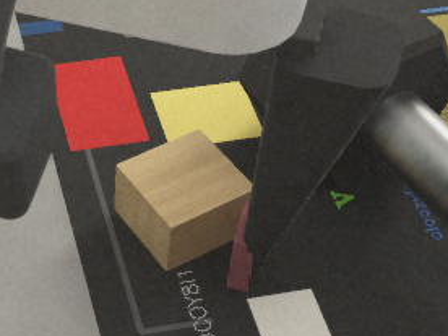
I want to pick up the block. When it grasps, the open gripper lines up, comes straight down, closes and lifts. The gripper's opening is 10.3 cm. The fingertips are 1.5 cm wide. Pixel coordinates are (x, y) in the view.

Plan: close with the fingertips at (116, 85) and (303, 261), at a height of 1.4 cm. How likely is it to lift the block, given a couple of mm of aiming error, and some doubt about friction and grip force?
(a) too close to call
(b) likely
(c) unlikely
b
